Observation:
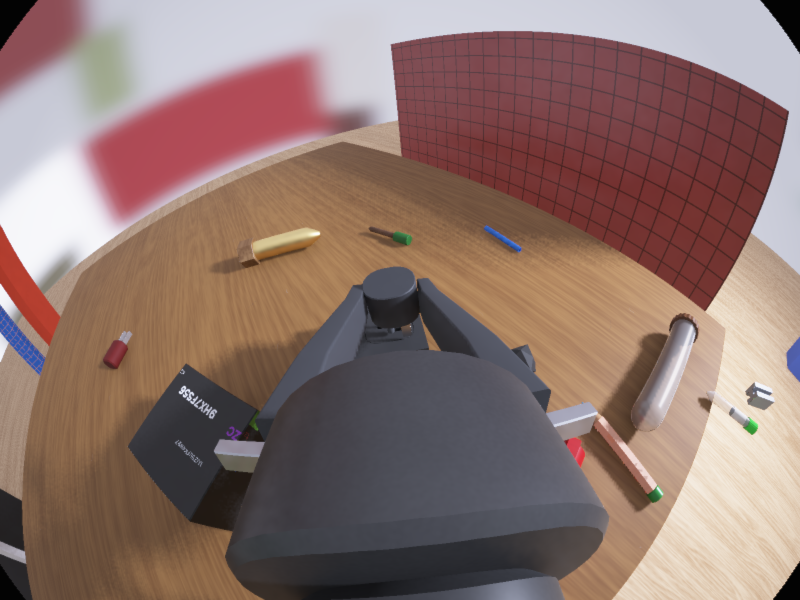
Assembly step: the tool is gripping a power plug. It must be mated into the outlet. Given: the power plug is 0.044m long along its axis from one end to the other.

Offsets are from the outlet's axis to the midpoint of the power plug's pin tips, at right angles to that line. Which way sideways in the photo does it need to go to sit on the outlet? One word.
left

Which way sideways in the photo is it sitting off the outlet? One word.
right

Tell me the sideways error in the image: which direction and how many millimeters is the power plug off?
Right, 8 mm

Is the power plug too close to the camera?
Yes.

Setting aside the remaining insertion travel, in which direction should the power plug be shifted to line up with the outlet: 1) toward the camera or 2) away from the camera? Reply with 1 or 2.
2

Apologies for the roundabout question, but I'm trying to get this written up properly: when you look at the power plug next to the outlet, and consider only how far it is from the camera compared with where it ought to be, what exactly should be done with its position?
Move it farther from the camera

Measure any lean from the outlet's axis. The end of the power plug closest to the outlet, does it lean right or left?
It leans right.

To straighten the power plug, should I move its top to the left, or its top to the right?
Top to the right
